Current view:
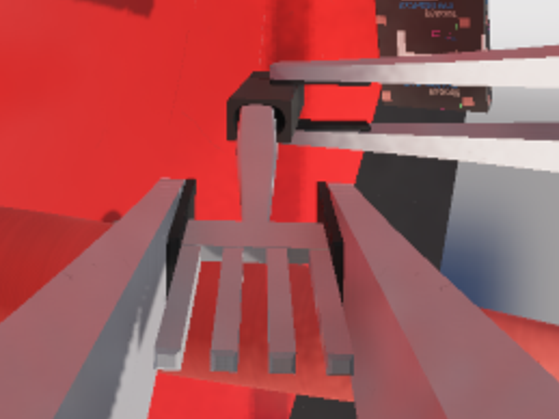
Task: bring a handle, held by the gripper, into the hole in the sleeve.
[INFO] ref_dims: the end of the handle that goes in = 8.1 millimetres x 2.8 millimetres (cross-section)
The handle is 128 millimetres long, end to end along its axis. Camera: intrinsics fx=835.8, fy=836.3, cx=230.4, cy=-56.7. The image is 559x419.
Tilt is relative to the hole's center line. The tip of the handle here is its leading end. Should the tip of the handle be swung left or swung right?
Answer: It should be swung right.
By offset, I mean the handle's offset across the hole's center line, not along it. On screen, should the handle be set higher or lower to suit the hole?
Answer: lower
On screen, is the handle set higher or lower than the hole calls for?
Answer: higher
